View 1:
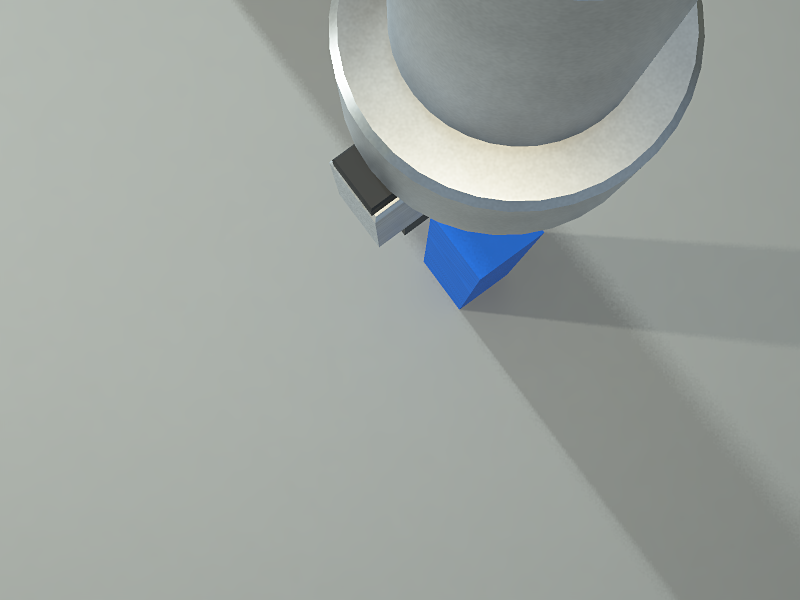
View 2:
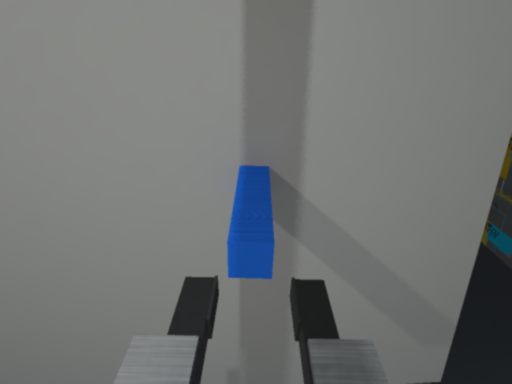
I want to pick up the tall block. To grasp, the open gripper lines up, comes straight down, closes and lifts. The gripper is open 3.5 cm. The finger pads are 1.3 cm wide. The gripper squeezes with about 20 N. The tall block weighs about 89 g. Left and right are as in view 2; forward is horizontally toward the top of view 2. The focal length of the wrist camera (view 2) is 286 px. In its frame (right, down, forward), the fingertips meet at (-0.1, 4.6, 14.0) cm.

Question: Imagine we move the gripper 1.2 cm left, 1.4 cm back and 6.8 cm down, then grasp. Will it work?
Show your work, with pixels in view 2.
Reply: Open fingertips: (215, 227) and (264, 228)
Their height above the table: 8.7 cm
Way in: a finger hits the tall block at (267, 251).
Answer: No.

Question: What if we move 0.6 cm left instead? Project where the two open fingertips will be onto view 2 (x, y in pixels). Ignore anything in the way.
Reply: (206, 284) and (278, 286)

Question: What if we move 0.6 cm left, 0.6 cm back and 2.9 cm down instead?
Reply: (215, 255) and (275, 257)
